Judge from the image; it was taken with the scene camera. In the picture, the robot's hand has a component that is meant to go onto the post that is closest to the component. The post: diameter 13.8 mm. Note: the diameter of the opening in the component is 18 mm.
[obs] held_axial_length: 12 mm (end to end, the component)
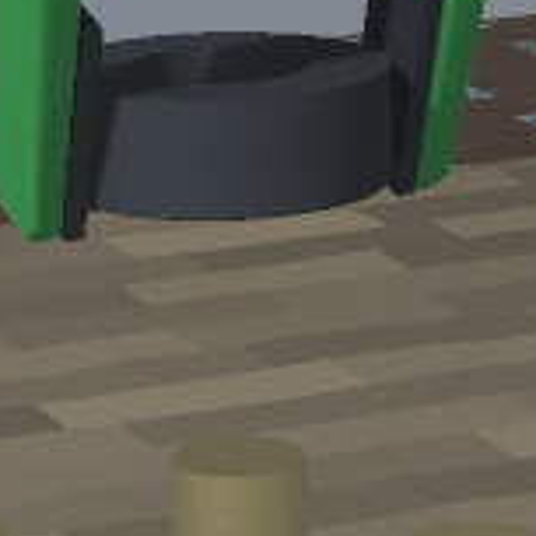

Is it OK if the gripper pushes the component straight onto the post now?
Yes. It's lined up and straight, so slide it straight on.
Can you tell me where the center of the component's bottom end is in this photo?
(222, 180)
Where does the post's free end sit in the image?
(238, 456)
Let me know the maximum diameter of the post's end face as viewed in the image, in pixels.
135 px
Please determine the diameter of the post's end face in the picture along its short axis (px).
41 px
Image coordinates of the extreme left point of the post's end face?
(171, 458)
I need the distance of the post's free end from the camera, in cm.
37.9 cm
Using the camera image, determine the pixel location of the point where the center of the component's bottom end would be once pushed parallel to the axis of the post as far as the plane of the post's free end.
(229, 456)
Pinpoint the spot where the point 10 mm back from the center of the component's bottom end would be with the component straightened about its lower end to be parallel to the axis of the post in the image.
(219, 81)
